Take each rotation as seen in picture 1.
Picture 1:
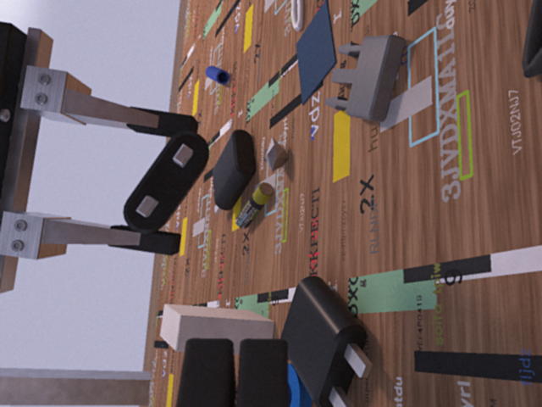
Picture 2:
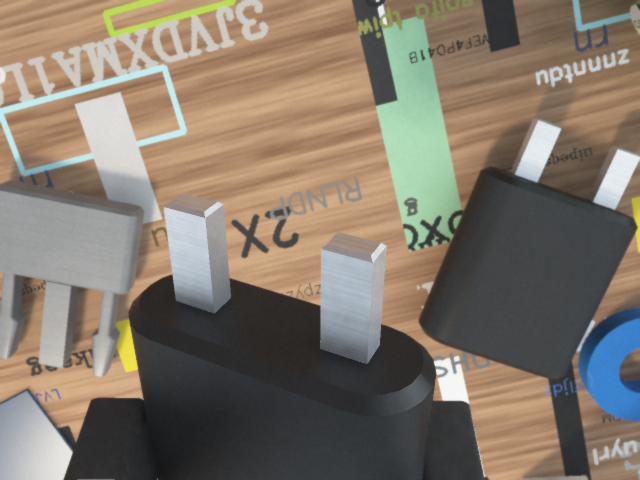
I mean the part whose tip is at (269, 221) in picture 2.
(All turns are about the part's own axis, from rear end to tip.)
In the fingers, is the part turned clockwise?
Yes
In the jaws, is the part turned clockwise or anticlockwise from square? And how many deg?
Clockwise, 26 degrees
